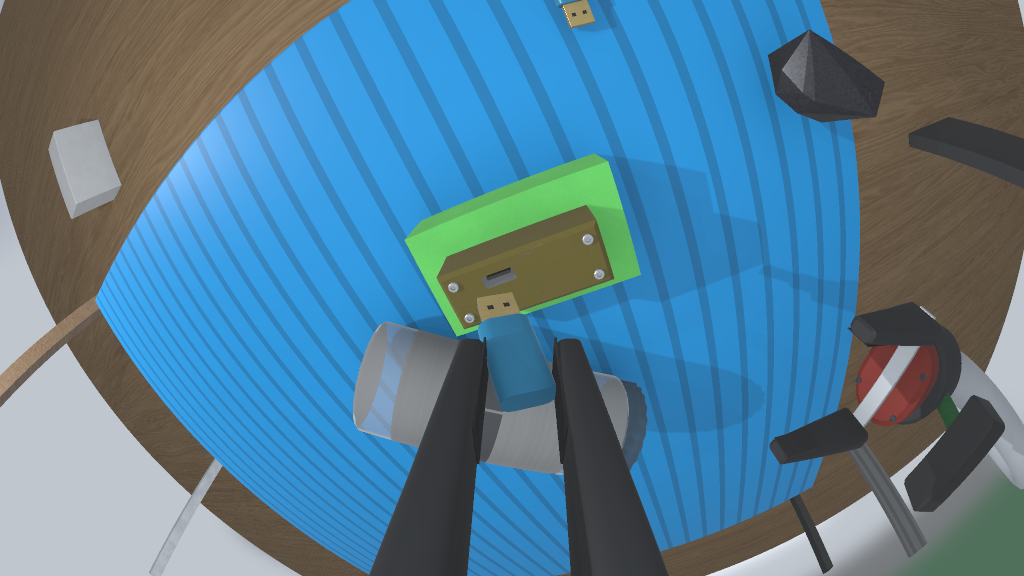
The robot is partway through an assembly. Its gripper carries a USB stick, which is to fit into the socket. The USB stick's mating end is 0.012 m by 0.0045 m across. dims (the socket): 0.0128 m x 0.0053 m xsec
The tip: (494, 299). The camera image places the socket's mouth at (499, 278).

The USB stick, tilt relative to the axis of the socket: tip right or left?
Left
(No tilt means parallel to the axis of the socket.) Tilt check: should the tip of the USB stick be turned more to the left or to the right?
right
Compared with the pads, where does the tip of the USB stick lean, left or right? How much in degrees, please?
Left, 16°
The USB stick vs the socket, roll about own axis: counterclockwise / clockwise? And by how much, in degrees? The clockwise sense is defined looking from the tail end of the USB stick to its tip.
Clockwise, 21°
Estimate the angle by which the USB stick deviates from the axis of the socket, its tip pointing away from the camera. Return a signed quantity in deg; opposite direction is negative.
-11
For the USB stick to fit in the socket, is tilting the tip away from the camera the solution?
Yes
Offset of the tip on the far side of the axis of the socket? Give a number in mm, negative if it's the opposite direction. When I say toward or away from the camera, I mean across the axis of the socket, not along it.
-2.0
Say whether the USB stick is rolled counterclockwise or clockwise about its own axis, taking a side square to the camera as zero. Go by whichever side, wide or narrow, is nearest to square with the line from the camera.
Clockwise
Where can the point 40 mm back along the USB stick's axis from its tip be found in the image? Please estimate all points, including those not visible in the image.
(529, 399)
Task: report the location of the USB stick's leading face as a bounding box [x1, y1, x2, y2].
[476, 291, 512, 307]
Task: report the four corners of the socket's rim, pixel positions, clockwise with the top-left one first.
(481, 277), (511, 266), (516, 278), (486, 289)
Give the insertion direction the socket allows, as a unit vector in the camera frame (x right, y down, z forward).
[0.03, -0.45, 0.89]
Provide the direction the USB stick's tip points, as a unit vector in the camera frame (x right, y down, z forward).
[-0.26, -0.63, 0.73]
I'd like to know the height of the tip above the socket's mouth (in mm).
21.0 mm
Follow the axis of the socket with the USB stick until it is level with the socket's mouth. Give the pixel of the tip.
(498, 273)
